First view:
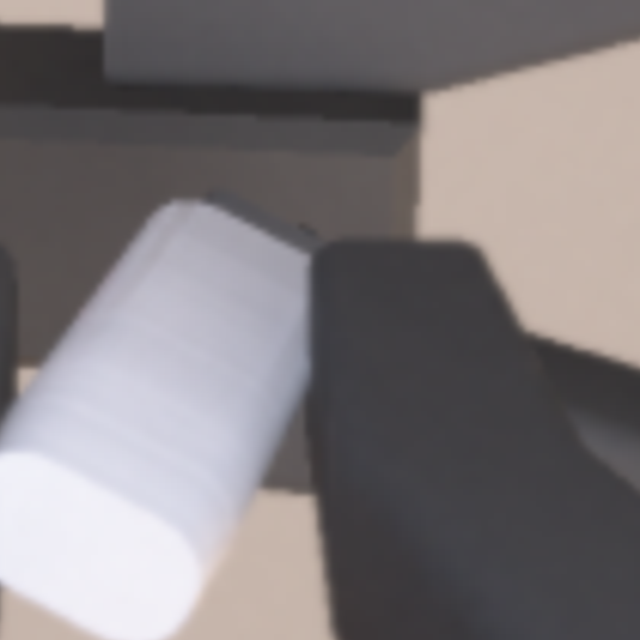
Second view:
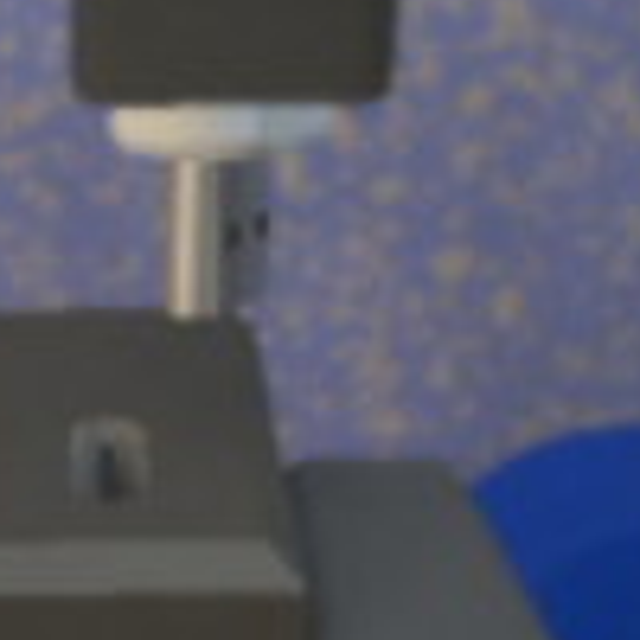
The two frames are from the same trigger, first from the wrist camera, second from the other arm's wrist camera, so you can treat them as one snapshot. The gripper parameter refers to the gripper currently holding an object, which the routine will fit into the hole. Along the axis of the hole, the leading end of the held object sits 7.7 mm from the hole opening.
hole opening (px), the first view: (247, 247)
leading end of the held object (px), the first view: (268, 232)
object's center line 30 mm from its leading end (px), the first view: (116, 483)
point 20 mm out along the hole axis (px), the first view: (216, 407)
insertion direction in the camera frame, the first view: [0.10, -0.35, 0.93]
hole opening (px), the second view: (108, 458)
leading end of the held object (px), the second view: (217, 305)
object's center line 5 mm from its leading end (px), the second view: (220, 189)
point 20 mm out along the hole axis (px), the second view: (107, 14)
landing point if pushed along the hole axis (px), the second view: (215, 474)
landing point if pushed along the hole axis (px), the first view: (277, 178)
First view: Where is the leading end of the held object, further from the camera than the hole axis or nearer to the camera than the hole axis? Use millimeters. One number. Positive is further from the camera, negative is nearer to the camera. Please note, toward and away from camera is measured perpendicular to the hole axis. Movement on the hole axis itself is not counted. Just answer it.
-4.8
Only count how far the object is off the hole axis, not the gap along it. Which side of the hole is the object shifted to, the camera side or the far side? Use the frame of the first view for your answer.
The camera side, 4.8 mm.
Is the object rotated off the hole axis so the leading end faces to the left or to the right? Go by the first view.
right
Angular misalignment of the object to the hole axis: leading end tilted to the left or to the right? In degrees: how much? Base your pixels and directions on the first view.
right, 9.2°
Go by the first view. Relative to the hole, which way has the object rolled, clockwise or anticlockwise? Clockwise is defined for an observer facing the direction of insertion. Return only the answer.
clockwise
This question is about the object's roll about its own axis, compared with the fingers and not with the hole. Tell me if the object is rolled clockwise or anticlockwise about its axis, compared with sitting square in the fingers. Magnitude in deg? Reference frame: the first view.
clockwise, 23.9°
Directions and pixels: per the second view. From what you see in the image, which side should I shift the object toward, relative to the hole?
The left
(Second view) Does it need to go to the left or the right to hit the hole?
left
